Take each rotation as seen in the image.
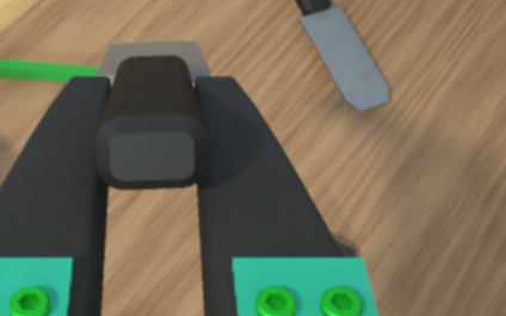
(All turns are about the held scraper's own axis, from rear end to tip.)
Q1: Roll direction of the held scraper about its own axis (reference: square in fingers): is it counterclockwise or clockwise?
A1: Counterclockwise
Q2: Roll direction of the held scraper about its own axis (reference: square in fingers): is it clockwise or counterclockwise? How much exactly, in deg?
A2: Counterclockwise, 2 degrees
